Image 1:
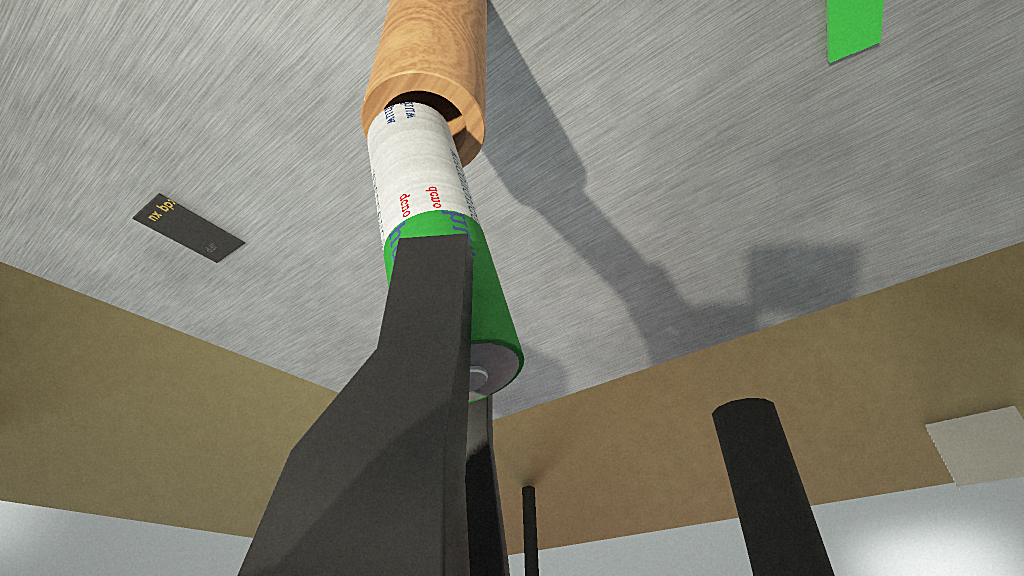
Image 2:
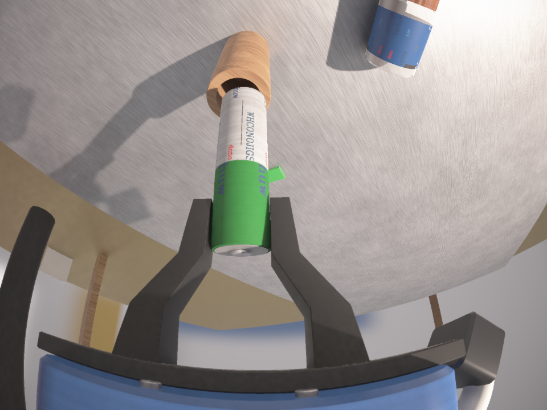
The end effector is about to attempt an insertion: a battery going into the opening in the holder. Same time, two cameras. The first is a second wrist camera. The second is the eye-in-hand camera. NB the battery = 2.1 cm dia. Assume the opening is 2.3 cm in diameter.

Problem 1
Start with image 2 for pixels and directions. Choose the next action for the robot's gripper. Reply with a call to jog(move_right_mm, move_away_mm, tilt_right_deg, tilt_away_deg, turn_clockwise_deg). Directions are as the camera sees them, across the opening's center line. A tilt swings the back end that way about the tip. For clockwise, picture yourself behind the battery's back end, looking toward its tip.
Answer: jog(-3.1, 2.7, -4, -13, 0)

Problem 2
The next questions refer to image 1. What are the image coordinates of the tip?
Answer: (409, 139)

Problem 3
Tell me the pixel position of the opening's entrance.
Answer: (424, 129)

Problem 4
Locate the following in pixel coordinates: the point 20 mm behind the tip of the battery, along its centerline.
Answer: (421, 189)

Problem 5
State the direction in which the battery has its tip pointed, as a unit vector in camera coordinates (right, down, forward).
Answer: [-0.26, -0.75, 0.61]

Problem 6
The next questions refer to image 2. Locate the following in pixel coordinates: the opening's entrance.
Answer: (238, 97)

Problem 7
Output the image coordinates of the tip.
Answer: (243, 102)

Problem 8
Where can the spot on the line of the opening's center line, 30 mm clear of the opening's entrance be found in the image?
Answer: (232, 132)

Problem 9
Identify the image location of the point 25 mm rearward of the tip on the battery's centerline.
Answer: (242, 144)

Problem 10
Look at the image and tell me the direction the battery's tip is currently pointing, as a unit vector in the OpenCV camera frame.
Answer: [-0.04, -0.92, 0.39]

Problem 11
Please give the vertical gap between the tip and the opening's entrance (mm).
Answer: 8.9

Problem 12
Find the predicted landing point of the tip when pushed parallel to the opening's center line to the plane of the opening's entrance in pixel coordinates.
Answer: (244, 93)

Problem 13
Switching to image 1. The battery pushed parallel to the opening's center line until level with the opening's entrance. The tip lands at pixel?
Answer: (413, 118)

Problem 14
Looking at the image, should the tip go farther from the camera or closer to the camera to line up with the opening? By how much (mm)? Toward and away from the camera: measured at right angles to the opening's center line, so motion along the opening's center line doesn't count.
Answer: 2.6 mm farther
